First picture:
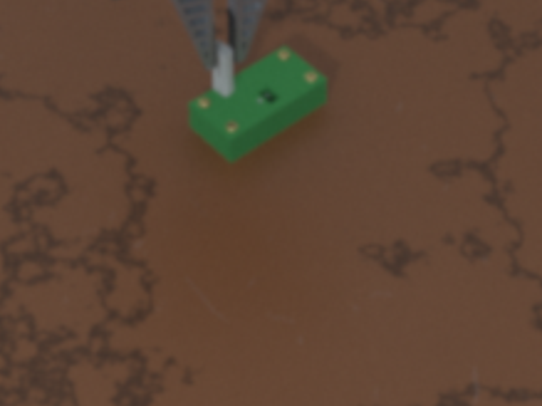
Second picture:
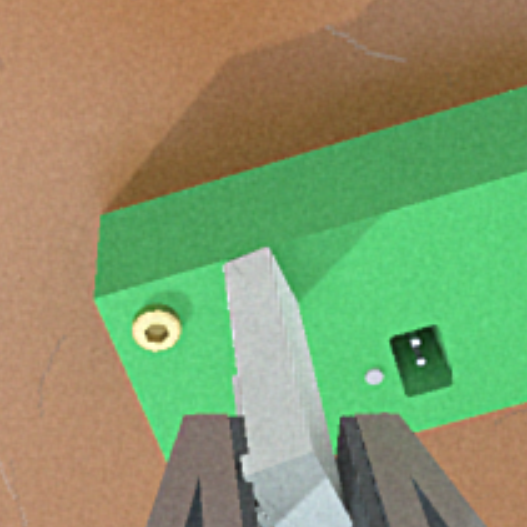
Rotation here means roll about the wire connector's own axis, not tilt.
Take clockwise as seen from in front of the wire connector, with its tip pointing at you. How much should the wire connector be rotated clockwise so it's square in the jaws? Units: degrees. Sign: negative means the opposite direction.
-26
